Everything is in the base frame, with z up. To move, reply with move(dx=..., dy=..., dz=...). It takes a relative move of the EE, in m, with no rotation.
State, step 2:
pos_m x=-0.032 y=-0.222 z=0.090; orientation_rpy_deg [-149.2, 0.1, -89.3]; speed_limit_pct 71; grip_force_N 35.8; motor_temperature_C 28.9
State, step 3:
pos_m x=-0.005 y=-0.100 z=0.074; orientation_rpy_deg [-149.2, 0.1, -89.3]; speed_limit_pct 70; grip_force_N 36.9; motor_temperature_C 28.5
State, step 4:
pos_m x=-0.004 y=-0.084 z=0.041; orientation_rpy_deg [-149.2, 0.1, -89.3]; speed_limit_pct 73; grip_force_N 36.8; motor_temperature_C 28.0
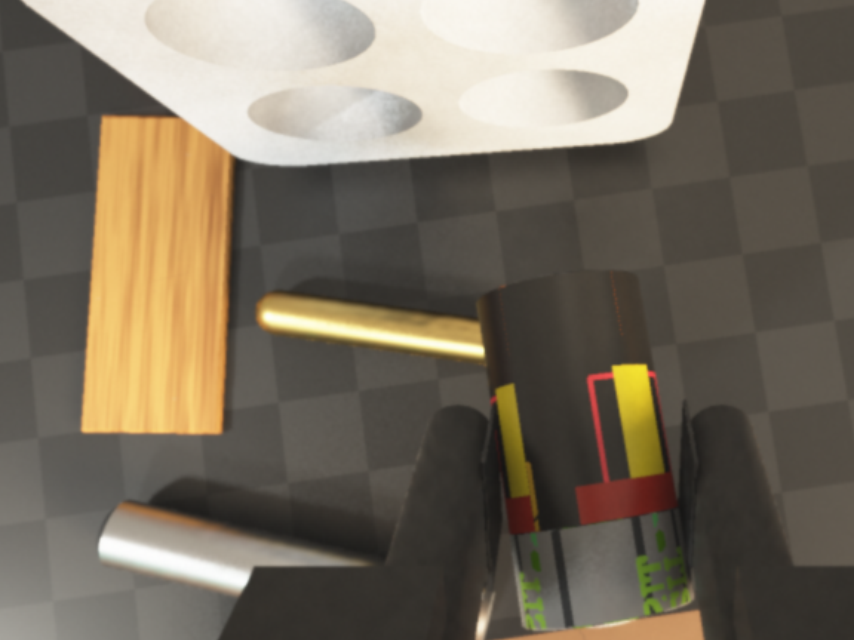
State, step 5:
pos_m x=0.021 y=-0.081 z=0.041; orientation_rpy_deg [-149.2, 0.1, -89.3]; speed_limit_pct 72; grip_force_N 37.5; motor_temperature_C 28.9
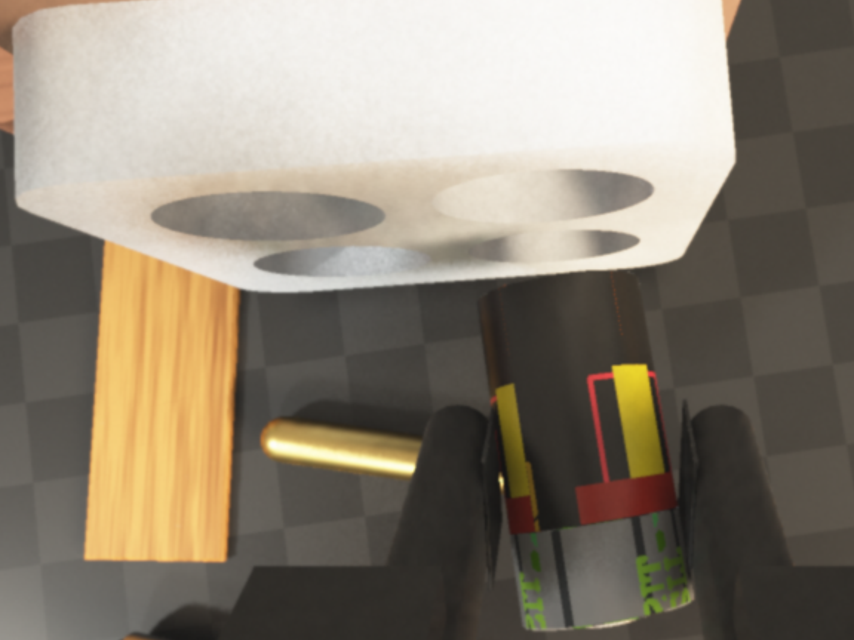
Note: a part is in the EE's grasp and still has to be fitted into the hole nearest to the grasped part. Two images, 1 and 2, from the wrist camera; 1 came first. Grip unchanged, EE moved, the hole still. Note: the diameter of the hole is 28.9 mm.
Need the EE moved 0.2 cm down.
move(dx=0.000, dy=0.000, dz=-0.002)
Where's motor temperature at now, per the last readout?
28.9 C
